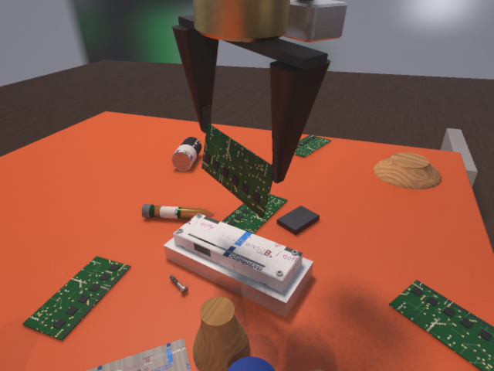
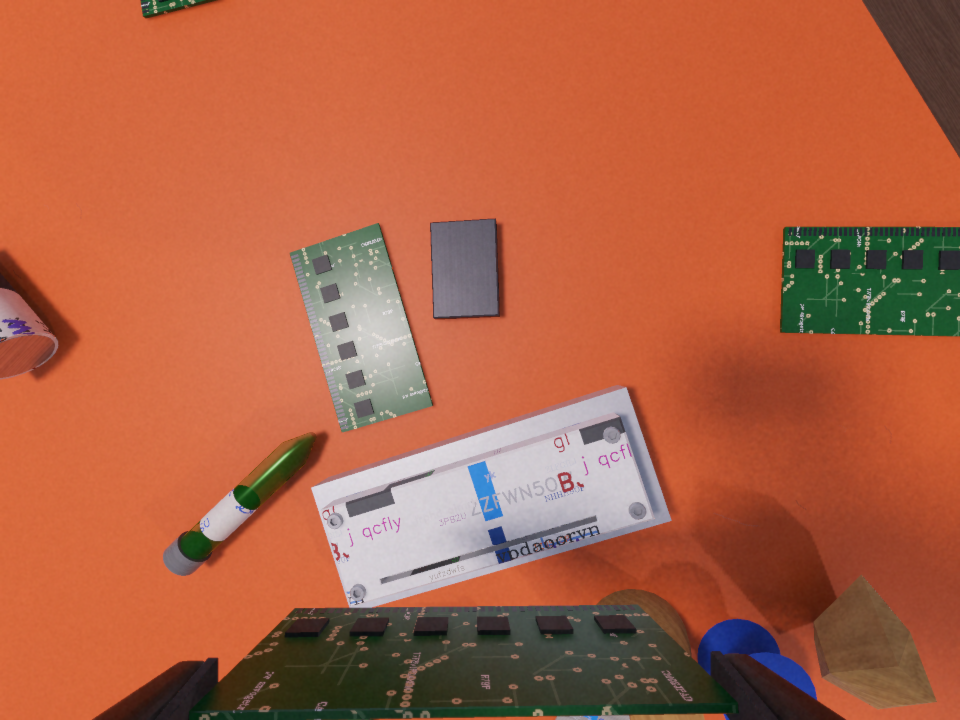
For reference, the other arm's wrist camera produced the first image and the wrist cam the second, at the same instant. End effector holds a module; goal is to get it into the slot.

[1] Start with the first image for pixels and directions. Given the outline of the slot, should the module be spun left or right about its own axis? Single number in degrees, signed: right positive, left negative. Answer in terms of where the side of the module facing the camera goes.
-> 18

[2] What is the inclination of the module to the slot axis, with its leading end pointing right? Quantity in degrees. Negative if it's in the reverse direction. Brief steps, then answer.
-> Leading end at (229, 190)
30 mm back along its center line: (235, 160)
If it were straight, that would be at (227, 159)
The difference has a component of 7.7 px right
At about 1.21 px/mm, that's 7.7 / 1.21 = 6.4 mm
Its back end leans asin(6.4 / 30) = 12° that way, so its leading end points left
=> -12

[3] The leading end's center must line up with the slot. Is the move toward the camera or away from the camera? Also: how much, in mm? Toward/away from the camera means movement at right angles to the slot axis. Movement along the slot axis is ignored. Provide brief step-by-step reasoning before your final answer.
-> The first image: leading end at (229, 190), slot at (224, 249)
The second image: leading end at (467, 609), slot at (486, 551)
Let g be the gap along the axis, d the offset away from the first image's camera, and s the offset to the right in the first image
s ≈ 8.9 mm
In the first image it looks 49.2 mm out along the axis: 0.75 g + 0.66 d - 0.01 s = 49.2
In the second image it looks -1.8 mm across the axis (right is positive): -0.92 d + 0.38 s = -1.8
Solving: g = 60.8 mm, d = 5.6 mm
=> Toward, 5.6 mm
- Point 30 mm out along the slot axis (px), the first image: (221, 223)
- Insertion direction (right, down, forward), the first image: [0.03, 0.86, 0.51]
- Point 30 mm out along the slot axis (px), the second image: (478, 589)
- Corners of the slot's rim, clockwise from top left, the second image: (383, 578), (591, 516), (593, 522), (385, 583)
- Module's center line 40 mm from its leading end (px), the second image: (467, 694)
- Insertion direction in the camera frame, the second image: [0.09, -0.01, 1.00]
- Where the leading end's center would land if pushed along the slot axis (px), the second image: (486, 524)
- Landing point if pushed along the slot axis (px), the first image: (233, 244)
